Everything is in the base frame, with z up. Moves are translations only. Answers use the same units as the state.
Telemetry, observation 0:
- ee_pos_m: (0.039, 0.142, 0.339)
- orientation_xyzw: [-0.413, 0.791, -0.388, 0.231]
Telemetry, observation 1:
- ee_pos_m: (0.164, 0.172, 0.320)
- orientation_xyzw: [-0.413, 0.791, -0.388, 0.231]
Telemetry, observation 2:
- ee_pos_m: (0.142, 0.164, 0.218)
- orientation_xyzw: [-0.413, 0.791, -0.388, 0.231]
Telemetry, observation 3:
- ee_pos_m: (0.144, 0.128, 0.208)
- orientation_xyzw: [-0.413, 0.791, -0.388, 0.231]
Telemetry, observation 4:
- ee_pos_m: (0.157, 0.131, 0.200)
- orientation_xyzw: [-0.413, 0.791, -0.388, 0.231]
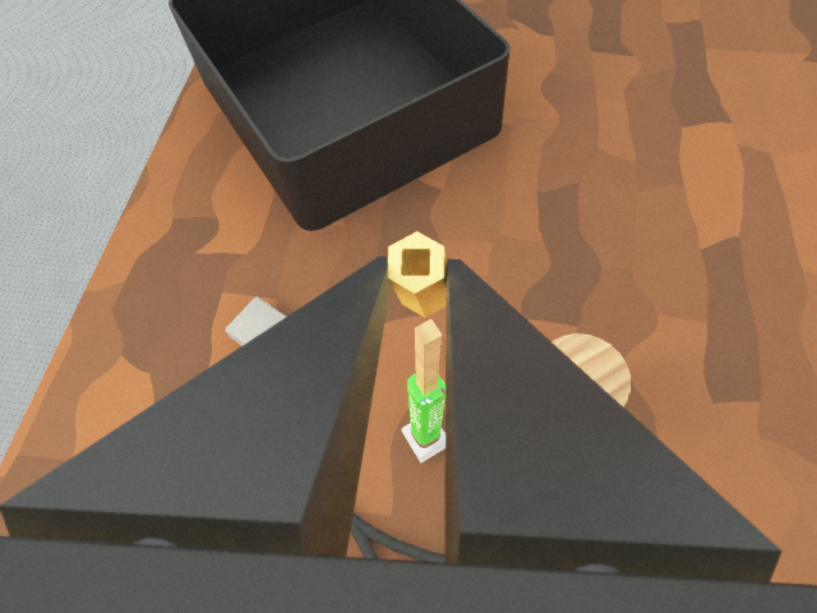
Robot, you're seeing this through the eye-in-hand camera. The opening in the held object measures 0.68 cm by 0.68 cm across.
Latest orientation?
[-0.413, 0.791, -0.388, 0.231]

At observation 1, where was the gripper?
(0.164, 0.172, 0.320)
